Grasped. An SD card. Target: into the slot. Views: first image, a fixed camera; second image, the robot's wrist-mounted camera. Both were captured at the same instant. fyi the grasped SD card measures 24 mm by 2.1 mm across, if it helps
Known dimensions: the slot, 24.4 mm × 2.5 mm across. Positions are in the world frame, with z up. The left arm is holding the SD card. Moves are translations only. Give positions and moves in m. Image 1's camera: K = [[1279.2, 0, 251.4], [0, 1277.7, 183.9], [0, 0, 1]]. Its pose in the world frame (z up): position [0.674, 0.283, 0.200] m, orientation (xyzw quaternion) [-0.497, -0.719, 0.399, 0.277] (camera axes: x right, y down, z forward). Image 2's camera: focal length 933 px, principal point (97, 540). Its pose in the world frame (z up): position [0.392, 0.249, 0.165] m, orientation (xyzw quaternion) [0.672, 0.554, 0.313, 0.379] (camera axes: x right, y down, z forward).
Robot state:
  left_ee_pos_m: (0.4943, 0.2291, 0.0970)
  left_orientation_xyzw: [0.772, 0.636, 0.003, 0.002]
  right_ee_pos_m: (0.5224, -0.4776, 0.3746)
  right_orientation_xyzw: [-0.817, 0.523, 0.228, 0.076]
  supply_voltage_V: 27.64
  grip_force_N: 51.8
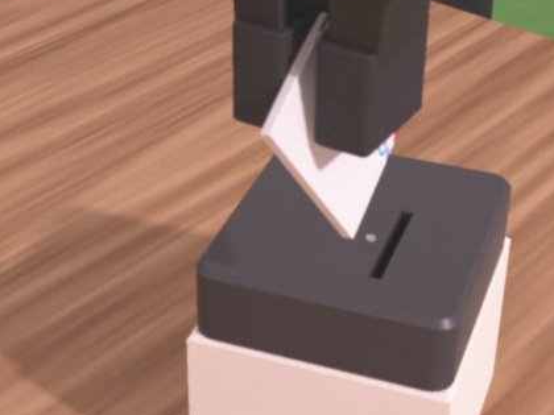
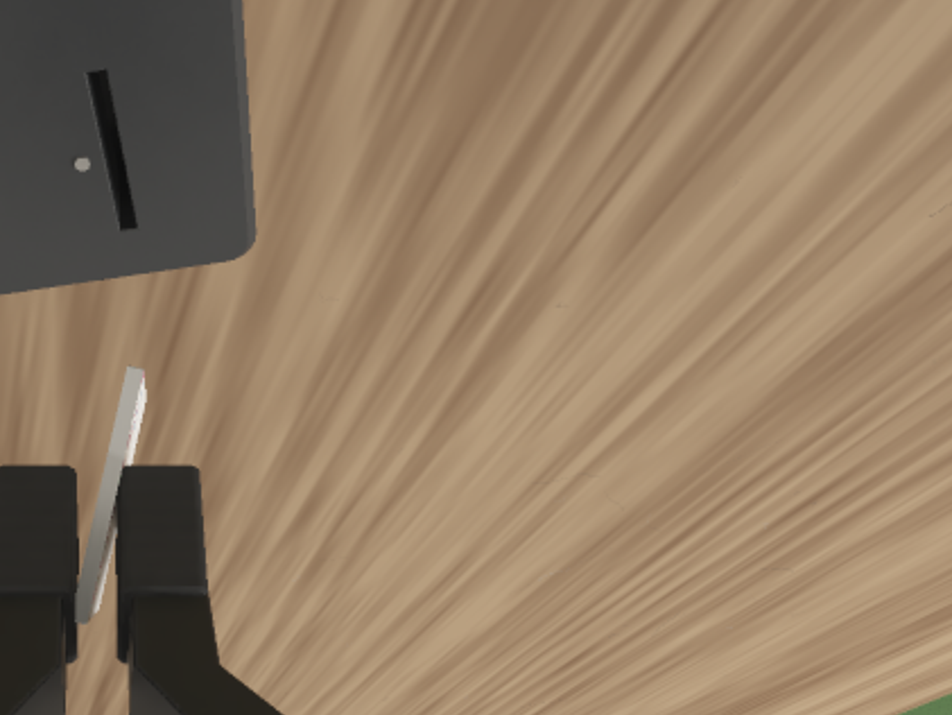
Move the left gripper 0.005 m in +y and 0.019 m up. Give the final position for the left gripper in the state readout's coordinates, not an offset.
(0.4943, 0.2341, 0.1160)
